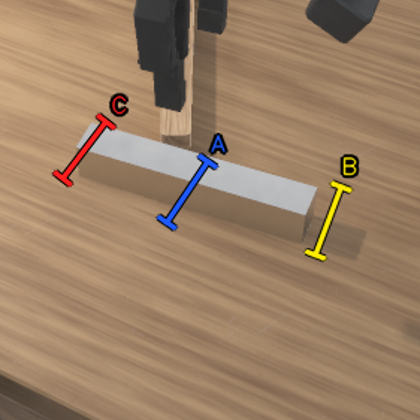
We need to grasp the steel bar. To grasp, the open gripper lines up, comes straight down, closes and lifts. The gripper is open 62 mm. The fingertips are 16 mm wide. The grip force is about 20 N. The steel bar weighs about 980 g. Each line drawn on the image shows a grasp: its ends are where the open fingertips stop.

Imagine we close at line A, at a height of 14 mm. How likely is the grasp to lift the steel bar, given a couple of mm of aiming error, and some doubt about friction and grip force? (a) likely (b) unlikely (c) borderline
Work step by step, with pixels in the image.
Open fingertips: (166, 222) and (207, 161)
Way in: clear.
The fingers overlap it by 16 mm from their tips.
Width at the pads: 26 mm
Once gripped, the pads press on it head-on.
Weight: about 980 g
Center of mass: (193, 181), 1 mm horizontally from the middle of where it's gripped
The pads can hold that.
Answer: a
